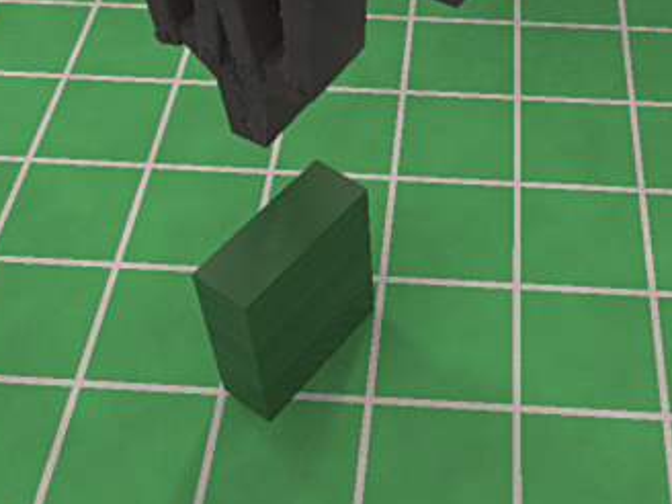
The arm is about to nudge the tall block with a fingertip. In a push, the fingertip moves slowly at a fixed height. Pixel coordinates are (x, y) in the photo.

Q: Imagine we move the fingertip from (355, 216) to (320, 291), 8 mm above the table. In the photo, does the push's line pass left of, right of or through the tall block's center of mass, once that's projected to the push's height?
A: Through it

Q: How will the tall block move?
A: It slides along with almost no turn.
